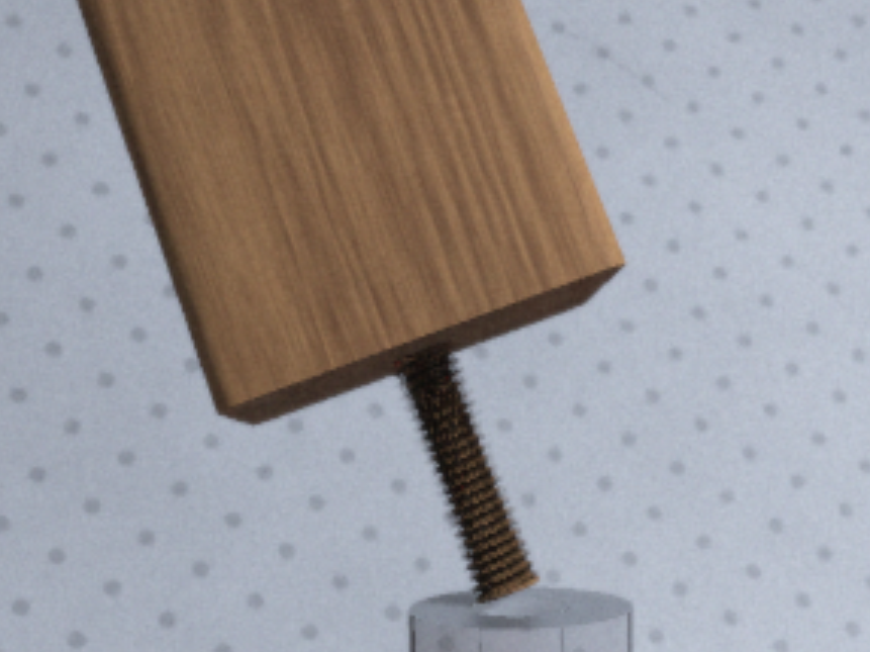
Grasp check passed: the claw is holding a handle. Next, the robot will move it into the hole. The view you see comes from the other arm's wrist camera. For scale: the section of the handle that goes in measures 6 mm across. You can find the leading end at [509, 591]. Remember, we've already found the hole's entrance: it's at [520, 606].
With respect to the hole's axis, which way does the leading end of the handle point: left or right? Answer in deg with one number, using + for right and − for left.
19
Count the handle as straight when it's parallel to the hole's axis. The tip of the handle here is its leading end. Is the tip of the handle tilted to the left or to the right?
The tip is tilted to the right.
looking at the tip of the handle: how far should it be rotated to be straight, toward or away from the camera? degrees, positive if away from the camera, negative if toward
+5°
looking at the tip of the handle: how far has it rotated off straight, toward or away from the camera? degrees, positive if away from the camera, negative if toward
-5°
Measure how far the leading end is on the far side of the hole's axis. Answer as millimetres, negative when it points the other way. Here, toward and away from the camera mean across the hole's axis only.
1
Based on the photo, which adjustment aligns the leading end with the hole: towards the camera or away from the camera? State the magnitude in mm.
towards, 1 mm
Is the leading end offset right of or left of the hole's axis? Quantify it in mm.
left, 1 mm
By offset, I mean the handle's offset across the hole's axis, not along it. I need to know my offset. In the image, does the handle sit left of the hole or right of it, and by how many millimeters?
Left of it, 1 mm
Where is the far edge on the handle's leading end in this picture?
[509, 588]
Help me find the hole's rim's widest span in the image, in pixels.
86 px
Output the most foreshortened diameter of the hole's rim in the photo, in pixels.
16 px
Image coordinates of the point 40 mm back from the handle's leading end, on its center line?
[343, 141]
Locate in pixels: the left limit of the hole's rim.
[477, 607]
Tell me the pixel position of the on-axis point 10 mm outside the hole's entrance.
[518, 488]
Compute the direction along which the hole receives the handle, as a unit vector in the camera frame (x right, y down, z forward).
[0.02, 0.99, 0.17]
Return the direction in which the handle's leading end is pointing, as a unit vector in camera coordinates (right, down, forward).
[0.35, 0.94, 0.08]
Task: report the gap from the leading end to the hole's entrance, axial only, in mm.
1 mm
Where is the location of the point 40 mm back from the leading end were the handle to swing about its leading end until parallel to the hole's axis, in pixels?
[499, 105]
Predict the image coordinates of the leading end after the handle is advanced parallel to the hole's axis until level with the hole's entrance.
[509, 604]
